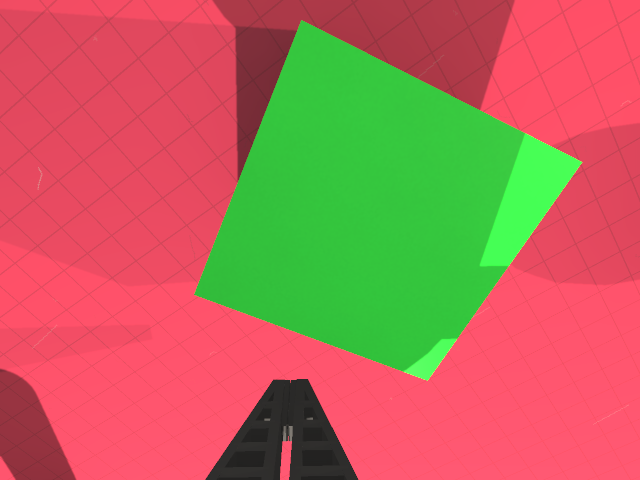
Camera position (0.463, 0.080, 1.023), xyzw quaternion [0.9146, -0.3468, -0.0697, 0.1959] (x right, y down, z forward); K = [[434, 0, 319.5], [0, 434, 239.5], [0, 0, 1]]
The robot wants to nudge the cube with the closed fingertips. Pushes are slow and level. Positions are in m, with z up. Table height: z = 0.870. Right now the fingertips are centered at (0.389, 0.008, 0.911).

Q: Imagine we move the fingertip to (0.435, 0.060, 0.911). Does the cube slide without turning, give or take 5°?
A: No.

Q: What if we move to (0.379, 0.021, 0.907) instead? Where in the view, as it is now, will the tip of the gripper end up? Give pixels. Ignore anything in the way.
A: (245, 372)

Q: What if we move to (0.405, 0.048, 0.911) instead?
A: (240, 280)

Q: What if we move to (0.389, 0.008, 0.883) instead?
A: (294, 335)

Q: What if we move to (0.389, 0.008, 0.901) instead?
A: (292, 367)

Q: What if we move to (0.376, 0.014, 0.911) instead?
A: (252, 397)

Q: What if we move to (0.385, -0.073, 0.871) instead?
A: (406, 429)
